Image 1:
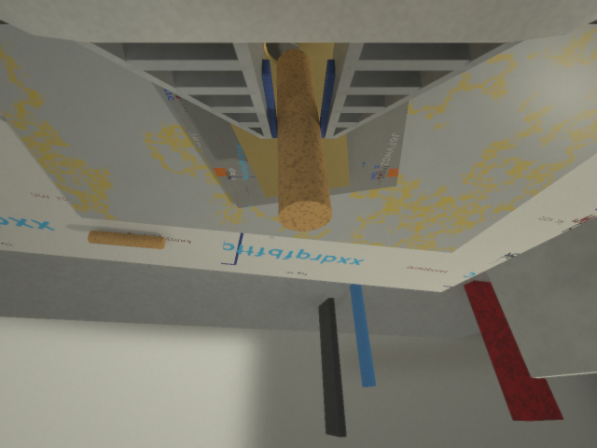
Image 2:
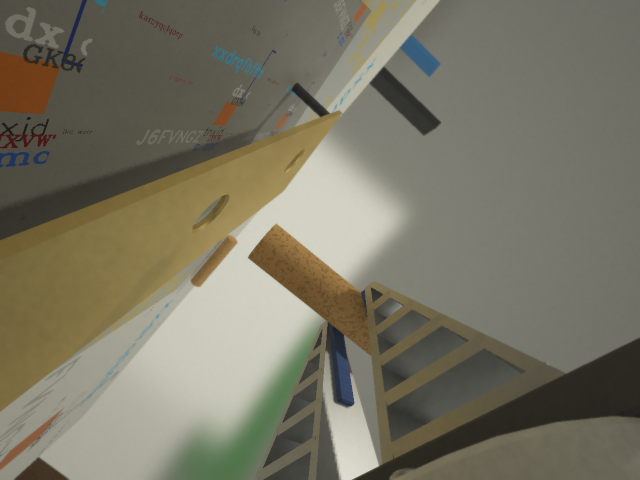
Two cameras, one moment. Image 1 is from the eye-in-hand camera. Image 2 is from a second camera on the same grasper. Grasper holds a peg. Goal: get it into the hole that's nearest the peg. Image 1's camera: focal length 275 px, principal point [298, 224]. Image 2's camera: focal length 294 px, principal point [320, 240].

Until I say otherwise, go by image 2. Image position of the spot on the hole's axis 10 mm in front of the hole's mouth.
[235, 235]
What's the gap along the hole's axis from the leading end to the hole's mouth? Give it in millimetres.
17.5 mm
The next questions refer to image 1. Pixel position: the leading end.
[293, 67]
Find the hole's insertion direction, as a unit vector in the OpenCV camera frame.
[-0.02, -0.83, 0.55]
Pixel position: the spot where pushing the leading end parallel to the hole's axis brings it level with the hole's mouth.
[293, 46]
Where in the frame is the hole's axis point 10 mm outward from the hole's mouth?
[282, 58]
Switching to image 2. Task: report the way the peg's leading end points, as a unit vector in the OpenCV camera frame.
[-0.77, -0.63, -0.08]
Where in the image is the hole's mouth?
[211, 213]
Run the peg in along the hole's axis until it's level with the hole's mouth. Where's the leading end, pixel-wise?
[218, 203]
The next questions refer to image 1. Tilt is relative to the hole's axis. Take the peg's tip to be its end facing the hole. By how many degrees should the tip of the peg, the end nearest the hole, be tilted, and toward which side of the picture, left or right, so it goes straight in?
2° to the right
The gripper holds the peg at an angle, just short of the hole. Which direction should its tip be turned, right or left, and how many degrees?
Right, 2 degrees
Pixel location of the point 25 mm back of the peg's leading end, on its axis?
[296, 105]
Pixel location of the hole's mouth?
[282, 46]
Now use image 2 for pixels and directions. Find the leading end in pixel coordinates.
[262, 240]
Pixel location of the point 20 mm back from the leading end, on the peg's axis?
[311, 280]
